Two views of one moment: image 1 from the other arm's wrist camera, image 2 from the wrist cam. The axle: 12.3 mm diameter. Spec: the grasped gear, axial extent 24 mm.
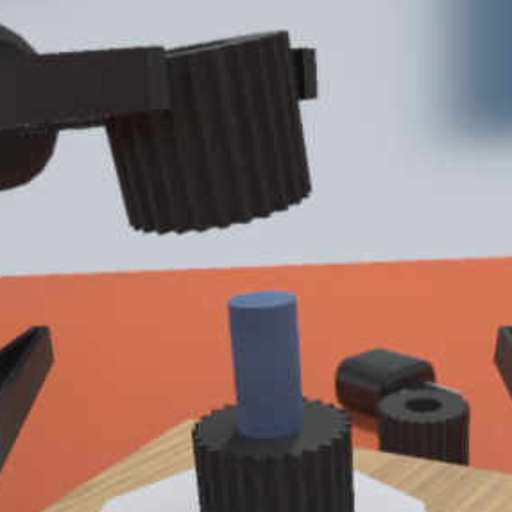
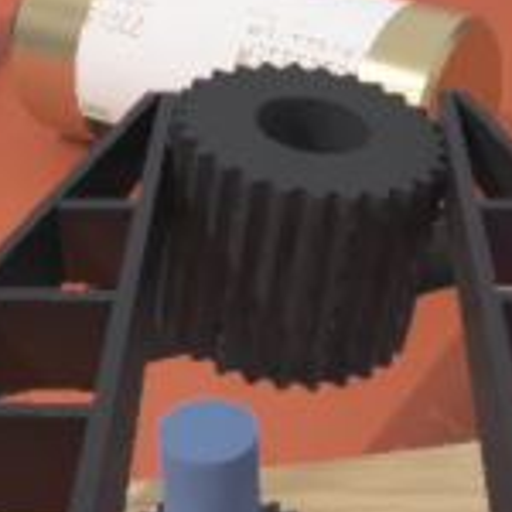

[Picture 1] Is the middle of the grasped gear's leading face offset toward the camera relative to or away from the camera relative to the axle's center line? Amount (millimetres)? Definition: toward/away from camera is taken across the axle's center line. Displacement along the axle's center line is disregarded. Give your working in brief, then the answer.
Picture 1: leading end at (220, 205), axle at (261, 299)
Picture 2: leading end at (279, 308), axle at (207, 429)
Let g be the gap along the axis, d the offset away from picture 1's camera, and s the offset to the right in picture 1
s ≈ -5.6 mm
In picture 1 it looks 15.6 mm out along the axis: 0.97 g + 0.24 d + 0.01 s = 15.6
In picture 2 it looks 9.0 mm across the axis (right is positive): -0.79 d - 0.61 s = 9.0
Solving: g = 17.9 mm, d = -7.1 mm
Answer: 7.1 mm toward

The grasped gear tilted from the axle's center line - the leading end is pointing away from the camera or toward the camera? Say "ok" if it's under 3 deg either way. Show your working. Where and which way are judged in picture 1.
If it were straight, the grasped gear would be seen about 83° from end-on
It's seen about 77° from end-on
Its tail end leans 83 - 77 = 6° toward the camera, so its leading end points away from the camera
Answer: away

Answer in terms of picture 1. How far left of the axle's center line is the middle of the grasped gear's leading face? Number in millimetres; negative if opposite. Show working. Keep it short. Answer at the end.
Leading end at (220, 205), axle at (261, 299)
Gap along the axis ≈ 17.8 mm
Pushed straight on, it lands at (229, 311)
Its miss has a component of 32.6 px left
Scale that way ≈ 5.77 px/mm
Offset = 32.6 / 5.77 = 5.6 mm
Answer: 5.6

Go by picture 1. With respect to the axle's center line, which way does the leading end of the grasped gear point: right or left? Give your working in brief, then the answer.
Leading end at (220, 205)
20 mm back along its center line: (194, 76)
If it were straight, that would be at (209, 74)
The difference has a component of 13.9 px left
At about 6.57 px/mm, that's 13.9 / 6.57 = 2.1 mm
Its tail end leans asin(2.1 / 20) = 6° that way, so its leading end points right
Answer: right
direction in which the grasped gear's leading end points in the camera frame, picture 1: [0.17, 0.90, 0.41]
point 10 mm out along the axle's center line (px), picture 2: (204, 365)
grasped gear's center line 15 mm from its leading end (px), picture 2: (300, 196)
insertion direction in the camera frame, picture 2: [0.00, 0.88, 0.47]
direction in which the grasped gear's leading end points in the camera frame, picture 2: [-0.16, 0.87, 0.47]
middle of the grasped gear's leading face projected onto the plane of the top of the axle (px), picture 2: (281, 427)

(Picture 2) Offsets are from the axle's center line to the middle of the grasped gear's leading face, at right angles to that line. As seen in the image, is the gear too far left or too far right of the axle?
Too far right

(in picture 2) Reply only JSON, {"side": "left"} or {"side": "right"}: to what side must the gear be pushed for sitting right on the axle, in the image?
{"side": "left"}
